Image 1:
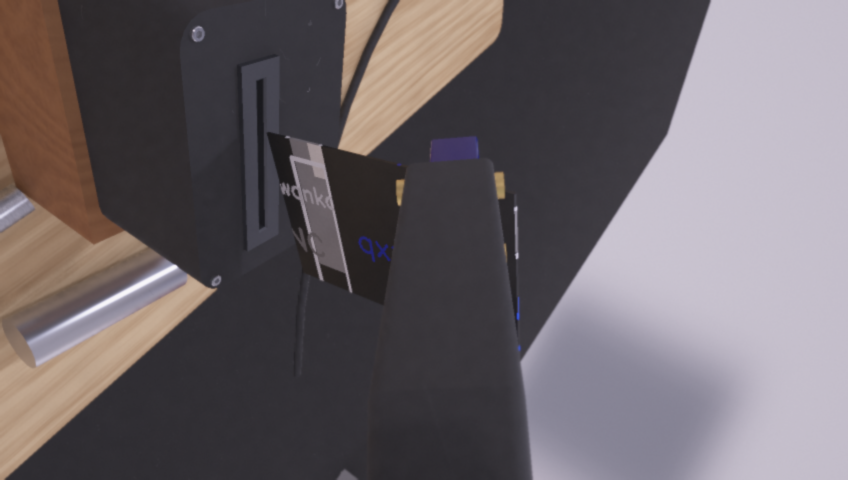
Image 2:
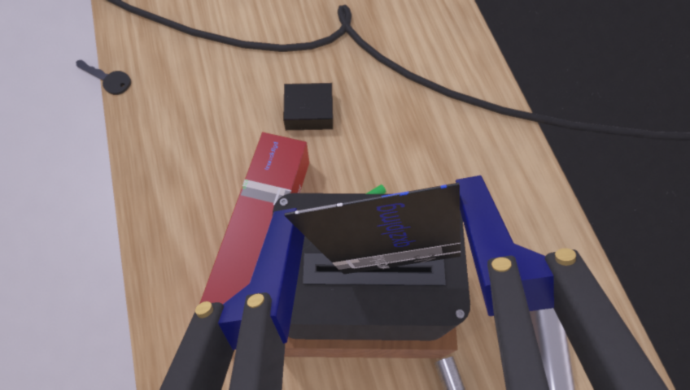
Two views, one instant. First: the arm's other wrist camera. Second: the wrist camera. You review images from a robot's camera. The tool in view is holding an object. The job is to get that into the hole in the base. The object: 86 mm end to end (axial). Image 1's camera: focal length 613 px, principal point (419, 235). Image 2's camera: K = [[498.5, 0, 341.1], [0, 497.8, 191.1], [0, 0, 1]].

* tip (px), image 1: (286, 207)
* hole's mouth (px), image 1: (262, 160)
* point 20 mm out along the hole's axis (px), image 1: (307, 185)
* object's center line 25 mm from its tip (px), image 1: (342, 225)
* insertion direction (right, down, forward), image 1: [-0.81, -0.43, 0.40]
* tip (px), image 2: (400, 264)
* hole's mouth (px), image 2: (374, 268)
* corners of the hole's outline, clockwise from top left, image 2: (316, 265), (431, 266), (432, 272), (316, 271)
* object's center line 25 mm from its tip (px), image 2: (394, 250)
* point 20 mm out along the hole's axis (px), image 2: (376, 257)
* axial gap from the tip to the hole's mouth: 12.7 mm
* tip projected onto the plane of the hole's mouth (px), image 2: (398, 271)
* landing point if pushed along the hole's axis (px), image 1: (259, 191)

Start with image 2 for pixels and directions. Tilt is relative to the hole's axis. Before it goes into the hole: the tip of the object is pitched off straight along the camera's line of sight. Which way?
Away from the lens

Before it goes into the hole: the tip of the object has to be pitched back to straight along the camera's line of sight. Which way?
Toward the lens

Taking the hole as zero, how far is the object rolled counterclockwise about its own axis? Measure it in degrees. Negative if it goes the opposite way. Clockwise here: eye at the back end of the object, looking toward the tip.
6.2

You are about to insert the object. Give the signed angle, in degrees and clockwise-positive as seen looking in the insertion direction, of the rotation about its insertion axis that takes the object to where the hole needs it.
+6.2°

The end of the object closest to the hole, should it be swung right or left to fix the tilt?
It should be swung left.

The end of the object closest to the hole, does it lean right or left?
It leans right.

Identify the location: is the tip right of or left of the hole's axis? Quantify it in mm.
right, 11.3 mm

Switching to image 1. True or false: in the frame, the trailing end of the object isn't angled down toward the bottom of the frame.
True

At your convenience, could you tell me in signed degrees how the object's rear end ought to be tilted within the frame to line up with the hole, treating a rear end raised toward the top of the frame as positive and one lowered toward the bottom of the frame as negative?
-8.3°
